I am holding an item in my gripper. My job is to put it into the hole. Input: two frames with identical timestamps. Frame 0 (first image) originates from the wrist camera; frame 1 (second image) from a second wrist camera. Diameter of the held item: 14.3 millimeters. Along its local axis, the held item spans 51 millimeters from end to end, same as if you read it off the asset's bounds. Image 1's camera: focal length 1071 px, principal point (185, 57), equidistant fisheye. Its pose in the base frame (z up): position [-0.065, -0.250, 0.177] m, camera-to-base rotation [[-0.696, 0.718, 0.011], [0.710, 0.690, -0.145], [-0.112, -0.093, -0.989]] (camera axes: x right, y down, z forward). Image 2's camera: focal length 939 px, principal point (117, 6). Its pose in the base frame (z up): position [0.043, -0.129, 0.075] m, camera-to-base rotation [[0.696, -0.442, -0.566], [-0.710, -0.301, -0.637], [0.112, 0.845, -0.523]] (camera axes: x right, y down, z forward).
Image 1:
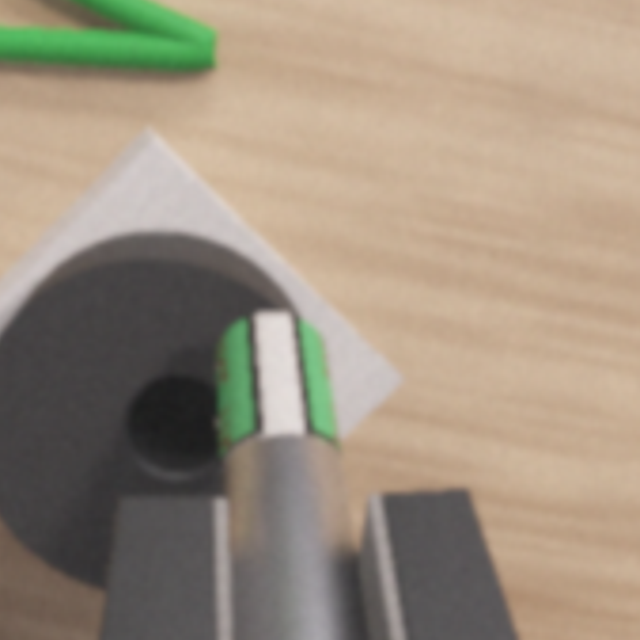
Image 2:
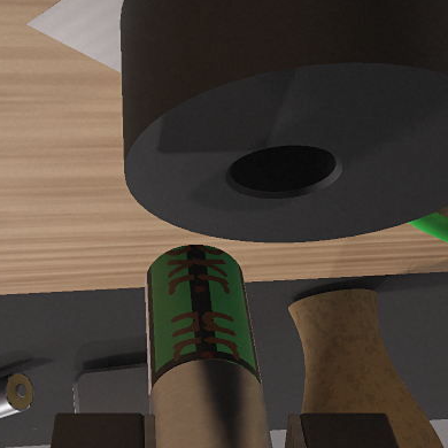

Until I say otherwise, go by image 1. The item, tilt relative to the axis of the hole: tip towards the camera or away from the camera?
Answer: Towards
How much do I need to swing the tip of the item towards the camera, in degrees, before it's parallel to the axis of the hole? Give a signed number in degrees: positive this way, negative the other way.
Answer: -27
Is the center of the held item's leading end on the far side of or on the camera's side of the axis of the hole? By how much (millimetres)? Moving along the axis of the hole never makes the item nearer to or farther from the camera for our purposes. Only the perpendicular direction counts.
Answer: 13.1 mm to the camera's side
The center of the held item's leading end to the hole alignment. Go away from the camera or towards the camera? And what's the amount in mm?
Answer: 13.1 mm away
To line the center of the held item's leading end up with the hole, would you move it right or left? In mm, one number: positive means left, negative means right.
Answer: 13.0
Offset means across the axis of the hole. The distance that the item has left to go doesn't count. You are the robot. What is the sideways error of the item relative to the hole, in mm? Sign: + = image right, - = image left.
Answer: +13.0 mm
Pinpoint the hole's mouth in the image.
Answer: (178, 427)
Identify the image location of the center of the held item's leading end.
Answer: (271, 353)
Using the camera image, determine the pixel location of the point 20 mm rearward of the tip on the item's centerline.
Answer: (281, 467)
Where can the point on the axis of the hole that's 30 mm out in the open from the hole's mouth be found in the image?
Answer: (171, 512)
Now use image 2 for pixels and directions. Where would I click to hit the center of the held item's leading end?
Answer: (193, 281)
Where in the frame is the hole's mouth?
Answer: (283, 173)
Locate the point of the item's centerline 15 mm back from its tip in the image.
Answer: (202, 362)
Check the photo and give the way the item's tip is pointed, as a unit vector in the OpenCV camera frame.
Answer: [0.00, -0.45, 0.90]
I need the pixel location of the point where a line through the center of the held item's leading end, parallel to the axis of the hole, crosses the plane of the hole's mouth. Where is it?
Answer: (189, 216)
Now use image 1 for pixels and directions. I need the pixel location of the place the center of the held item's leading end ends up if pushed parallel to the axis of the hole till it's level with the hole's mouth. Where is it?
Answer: (267, 334)
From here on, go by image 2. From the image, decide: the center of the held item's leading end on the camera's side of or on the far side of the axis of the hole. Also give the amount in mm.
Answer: 11.9 mm to the far side
